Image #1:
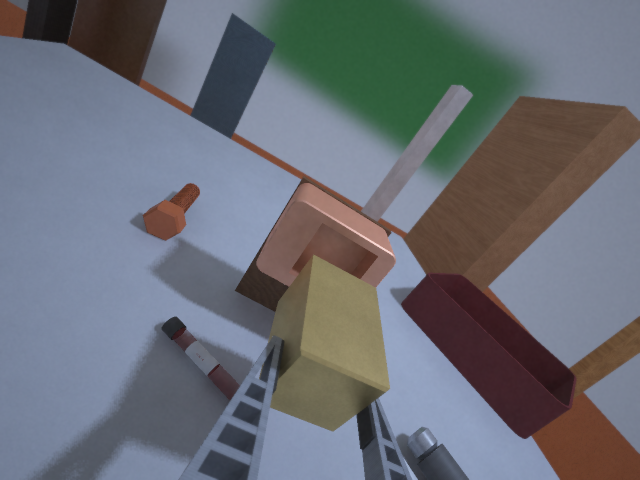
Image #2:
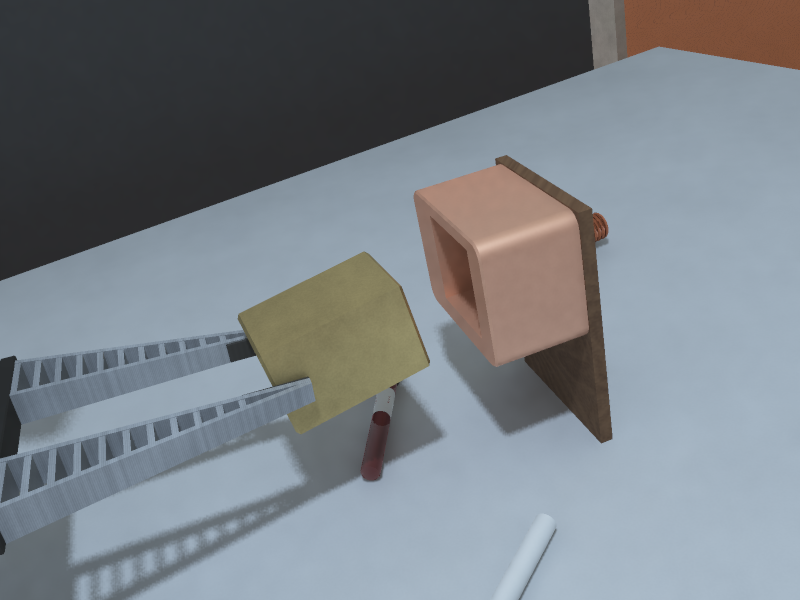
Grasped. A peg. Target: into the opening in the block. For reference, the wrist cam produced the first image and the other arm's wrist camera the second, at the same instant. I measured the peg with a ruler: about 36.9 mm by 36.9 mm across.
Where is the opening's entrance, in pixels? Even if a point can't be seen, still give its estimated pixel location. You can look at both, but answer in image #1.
(332, 264)

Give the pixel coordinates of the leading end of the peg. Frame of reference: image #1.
(325, 293)

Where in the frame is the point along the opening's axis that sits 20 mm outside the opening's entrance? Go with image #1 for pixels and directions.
(332, 282)

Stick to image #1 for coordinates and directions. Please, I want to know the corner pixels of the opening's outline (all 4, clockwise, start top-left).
(322, 222), (378, 256), (341, 302), (288, 272)

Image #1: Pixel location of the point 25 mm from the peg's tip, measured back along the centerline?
(323, 330)

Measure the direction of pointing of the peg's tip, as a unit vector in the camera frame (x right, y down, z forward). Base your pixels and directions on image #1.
[0.06, -0.53, 0.84]

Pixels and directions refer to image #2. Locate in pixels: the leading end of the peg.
(398, 306)

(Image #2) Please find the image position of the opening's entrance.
(455, 276)

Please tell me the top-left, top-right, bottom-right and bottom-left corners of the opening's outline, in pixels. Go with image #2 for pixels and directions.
(429, 215), (466, 250), (482, 339), (445, 298)

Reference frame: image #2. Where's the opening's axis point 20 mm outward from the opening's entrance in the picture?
(407, 292)

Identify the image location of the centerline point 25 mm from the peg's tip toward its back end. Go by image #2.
(341, 335)

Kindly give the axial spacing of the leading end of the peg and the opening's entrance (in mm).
24 mm

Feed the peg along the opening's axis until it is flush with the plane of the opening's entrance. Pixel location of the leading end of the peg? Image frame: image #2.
(456, 286)

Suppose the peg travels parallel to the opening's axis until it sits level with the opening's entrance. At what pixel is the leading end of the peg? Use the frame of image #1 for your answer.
(327, 270)

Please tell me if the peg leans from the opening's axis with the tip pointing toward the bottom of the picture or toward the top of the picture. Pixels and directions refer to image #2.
up

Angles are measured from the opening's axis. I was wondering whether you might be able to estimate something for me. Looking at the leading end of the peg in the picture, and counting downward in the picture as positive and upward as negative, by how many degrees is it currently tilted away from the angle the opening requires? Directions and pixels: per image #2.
-8.3°

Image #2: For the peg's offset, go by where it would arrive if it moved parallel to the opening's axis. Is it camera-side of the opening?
No.

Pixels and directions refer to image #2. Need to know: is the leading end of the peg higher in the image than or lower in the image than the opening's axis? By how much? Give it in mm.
lower, 4 mm
